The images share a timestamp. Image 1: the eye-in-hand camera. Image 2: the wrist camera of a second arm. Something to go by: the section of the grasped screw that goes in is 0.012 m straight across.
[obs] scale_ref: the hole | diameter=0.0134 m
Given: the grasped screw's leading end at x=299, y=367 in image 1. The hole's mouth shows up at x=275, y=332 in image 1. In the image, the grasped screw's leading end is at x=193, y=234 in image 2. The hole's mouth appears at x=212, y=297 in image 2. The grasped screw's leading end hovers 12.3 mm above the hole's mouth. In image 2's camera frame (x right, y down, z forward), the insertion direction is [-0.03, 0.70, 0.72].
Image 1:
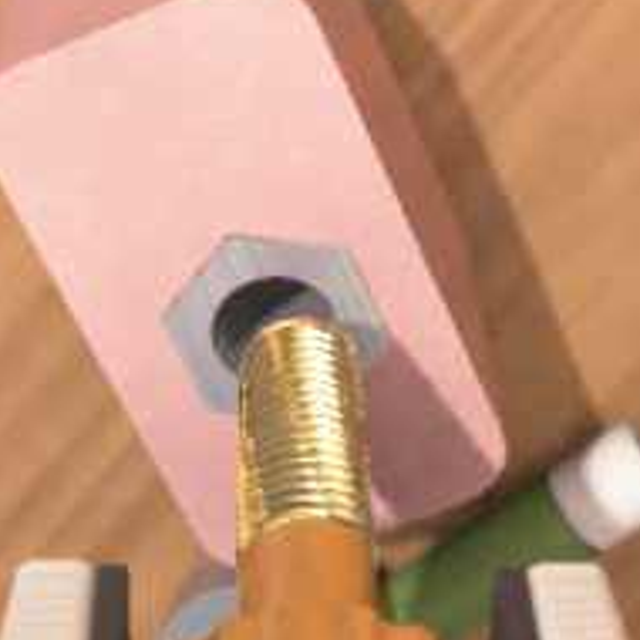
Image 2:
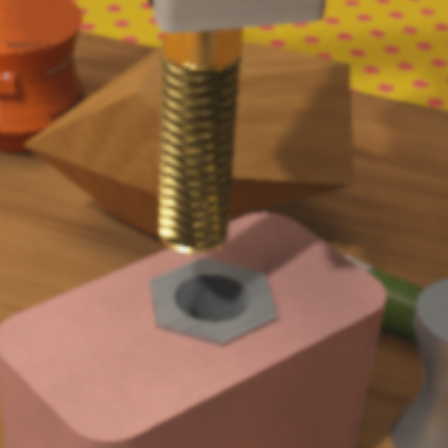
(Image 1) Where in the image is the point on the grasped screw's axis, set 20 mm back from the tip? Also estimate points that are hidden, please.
x=303, y=485
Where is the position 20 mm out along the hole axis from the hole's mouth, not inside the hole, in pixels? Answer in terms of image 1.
x=278, y=441
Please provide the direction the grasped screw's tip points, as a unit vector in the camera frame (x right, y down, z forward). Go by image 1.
[0.02, -0.51, 0.86]
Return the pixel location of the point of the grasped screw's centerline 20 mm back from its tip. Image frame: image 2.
x=198, y=127
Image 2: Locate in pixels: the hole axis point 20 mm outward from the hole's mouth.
x=219, y=199
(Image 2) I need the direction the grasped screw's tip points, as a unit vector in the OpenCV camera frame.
[-0.03, 0.69, 0.72]
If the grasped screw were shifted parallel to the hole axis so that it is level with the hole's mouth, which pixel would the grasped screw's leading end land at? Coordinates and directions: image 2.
x=190, y=292
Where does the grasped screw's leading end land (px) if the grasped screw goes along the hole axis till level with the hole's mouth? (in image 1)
x=296, y=304
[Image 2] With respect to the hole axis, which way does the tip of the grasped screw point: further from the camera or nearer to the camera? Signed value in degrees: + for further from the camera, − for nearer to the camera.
0
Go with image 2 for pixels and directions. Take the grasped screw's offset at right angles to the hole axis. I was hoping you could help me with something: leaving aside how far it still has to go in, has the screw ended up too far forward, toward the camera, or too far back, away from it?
back
